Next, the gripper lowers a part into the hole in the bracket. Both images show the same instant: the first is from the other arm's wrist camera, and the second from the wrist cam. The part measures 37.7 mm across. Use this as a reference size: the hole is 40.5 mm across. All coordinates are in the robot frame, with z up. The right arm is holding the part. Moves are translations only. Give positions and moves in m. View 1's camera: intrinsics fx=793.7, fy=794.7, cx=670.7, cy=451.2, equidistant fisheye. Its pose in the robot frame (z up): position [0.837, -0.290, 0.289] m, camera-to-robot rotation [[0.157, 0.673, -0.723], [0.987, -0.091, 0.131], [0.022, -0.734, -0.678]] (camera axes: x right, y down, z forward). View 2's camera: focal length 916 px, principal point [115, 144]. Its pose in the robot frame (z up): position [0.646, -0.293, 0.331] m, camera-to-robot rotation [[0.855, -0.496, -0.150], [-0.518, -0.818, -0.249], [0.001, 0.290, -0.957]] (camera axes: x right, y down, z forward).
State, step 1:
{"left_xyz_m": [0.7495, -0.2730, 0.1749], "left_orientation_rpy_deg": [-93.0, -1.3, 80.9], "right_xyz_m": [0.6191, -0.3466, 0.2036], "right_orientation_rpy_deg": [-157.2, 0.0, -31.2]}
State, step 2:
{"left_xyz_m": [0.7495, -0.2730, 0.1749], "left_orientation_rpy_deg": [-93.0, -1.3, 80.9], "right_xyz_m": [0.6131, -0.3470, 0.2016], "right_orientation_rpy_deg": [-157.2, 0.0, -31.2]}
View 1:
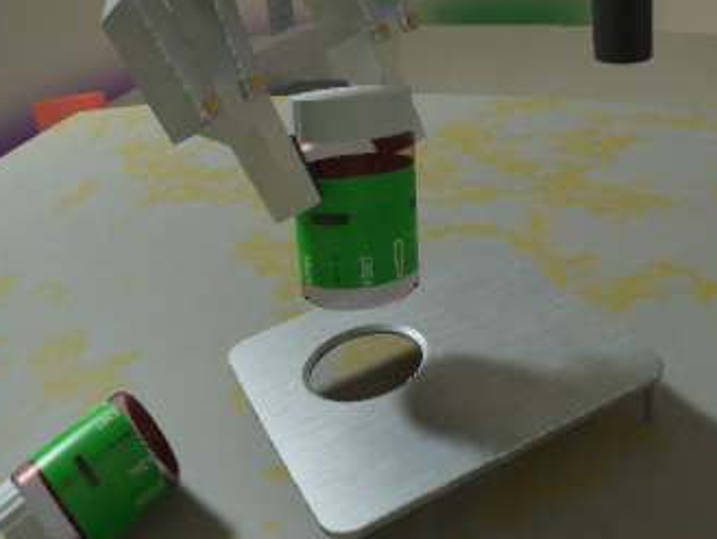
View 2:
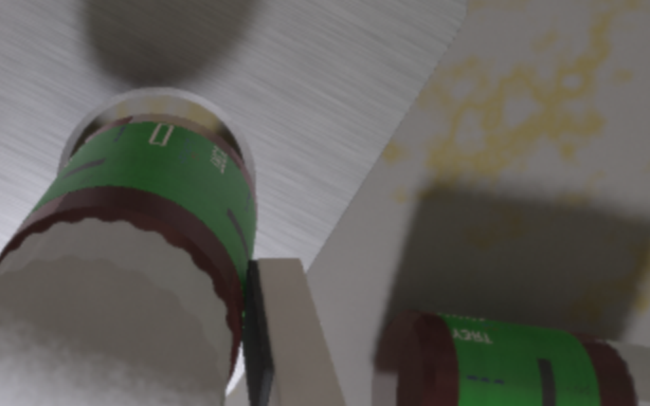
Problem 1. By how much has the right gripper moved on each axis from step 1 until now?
[-0.0060, -0.0004, -0.0020]

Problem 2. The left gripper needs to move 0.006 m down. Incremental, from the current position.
[0.0000, 0.0000, -0.0060]
